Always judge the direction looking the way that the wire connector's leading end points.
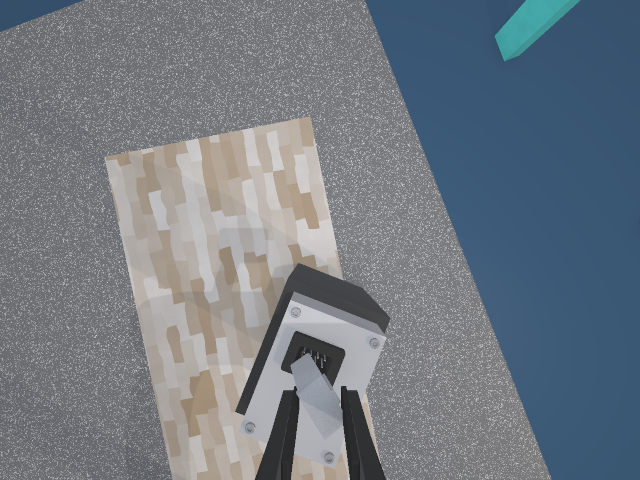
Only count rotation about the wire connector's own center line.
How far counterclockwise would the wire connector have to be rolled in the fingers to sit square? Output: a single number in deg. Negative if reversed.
-31

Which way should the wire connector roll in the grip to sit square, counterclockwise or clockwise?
Clockwise
